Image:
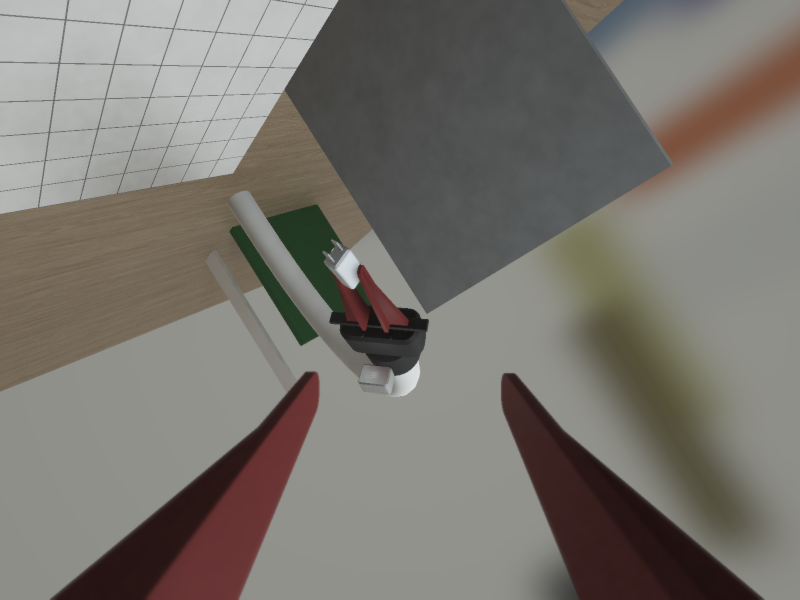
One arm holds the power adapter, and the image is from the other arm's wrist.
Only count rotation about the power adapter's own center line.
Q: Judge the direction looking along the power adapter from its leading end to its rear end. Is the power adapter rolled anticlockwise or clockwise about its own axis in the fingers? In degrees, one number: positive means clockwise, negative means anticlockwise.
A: +25
